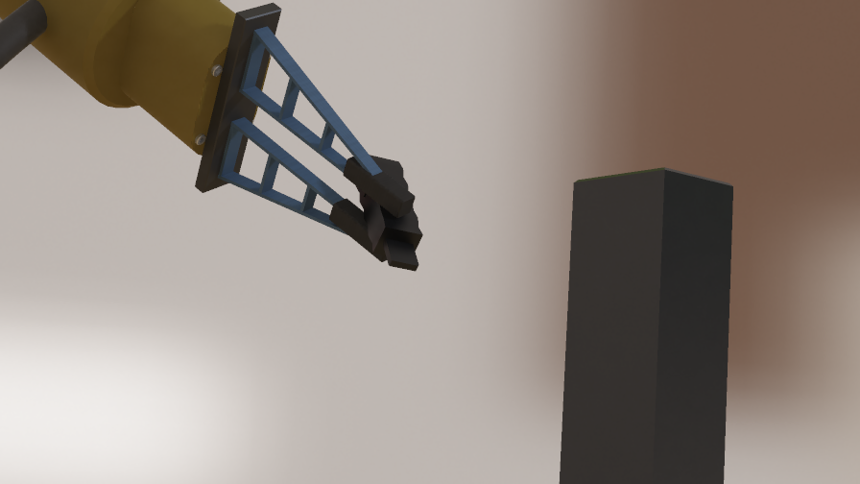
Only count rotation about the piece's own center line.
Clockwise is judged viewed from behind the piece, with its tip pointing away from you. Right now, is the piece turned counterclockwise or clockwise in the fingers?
Counterclockwise
